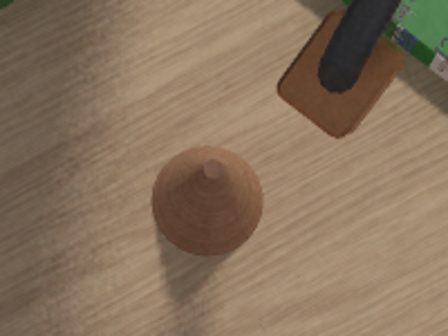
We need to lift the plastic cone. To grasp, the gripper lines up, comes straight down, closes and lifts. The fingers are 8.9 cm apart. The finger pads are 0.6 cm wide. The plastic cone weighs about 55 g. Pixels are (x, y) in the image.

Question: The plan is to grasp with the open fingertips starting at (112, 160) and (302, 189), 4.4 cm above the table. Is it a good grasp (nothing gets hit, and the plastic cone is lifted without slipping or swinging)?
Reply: Yes
